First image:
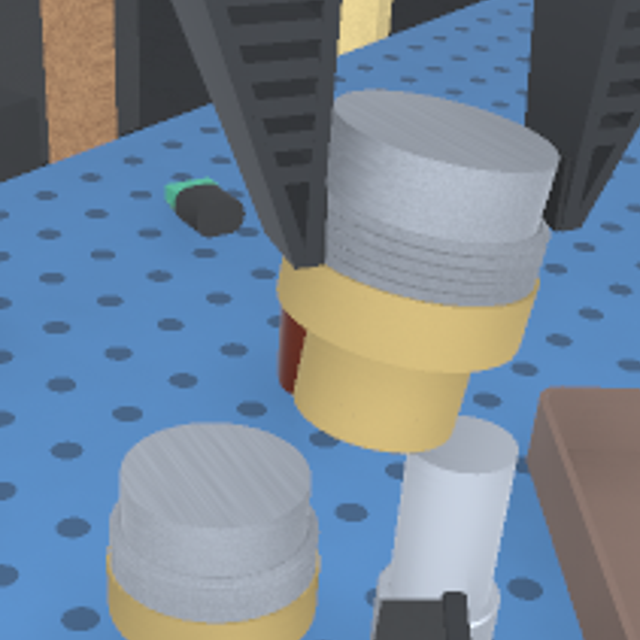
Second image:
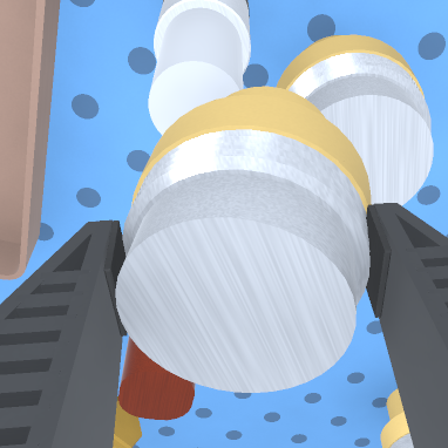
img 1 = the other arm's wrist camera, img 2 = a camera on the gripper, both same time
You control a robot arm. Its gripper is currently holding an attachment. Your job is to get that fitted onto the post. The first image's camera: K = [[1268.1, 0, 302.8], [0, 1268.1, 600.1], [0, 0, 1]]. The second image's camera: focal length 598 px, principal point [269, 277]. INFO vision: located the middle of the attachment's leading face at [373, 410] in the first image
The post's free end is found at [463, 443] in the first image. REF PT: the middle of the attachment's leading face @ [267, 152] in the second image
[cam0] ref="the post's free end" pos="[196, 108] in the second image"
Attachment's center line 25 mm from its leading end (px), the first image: [401, 304]
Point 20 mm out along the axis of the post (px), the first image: [477, 361]
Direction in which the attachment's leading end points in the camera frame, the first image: [-0.20, 0.79, 0.58]
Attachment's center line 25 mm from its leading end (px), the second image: [256, 206]
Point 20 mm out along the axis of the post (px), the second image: [192, 146]
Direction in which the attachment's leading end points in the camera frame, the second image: [0.09, -0.65, 0.75]
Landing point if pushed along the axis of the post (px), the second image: [266, 143]
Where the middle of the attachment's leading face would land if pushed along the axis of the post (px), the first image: [371, 429]

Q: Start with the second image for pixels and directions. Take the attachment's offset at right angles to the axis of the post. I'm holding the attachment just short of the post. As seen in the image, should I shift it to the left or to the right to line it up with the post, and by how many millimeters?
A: To the left, 18.1 mm

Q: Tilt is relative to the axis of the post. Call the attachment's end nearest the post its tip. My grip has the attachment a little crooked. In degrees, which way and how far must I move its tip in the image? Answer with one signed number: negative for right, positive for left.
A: 8°

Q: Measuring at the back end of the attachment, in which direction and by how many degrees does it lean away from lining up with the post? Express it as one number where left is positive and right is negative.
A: +8°

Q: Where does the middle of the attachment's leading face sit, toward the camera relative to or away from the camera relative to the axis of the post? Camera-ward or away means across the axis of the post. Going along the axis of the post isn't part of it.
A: Away

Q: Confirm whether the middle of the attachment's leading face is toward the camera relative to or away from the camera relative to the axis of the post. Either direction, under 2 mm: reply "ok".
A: Away
